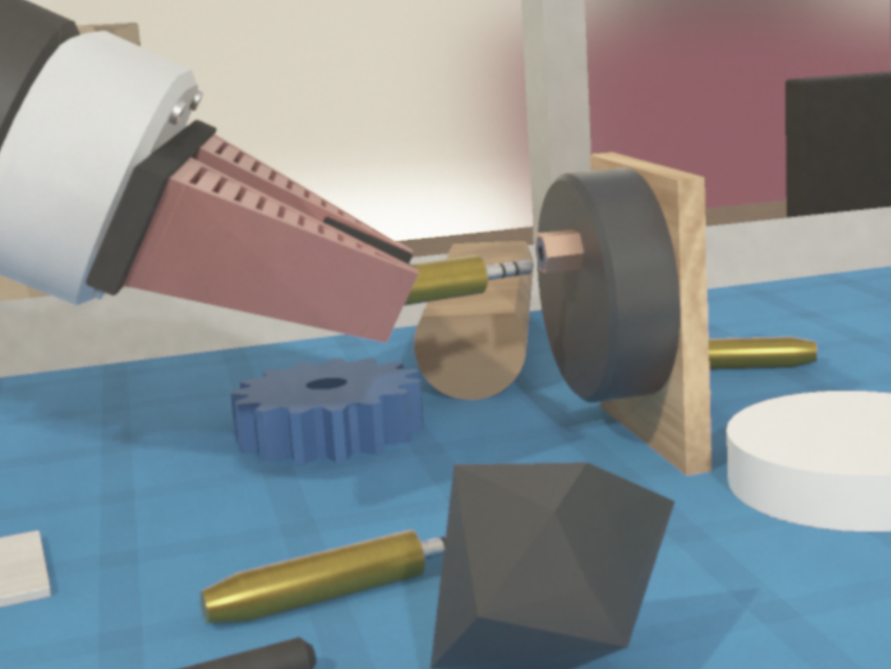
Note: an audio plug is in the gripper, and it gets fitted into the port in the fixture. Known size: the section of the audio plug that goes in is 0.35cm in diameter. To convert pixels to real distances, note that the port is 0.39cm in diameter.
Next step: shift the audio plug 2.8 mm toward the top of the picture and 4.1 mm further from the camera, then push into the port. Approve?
Not yet. That move goes the wrong way. Tilt the audio plug's tail end 12° further from the camera, pivoting on its tip. Move the audio plug 2.8 mm toward the top of the picture and 4.1 mm nearer to the camera. Then slide it straight in.
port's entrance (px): [541, 253]
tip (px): [530, 266]
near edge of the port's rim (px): [543, 253]
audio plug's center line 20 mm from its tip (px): [455, 277]
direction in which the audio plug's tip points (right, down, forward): [0.86, -0.13, 0.49]
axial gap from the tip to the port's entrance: 1.6 mm
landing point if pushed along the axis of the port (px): [537, 265]
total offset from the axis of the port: 5.0 mm
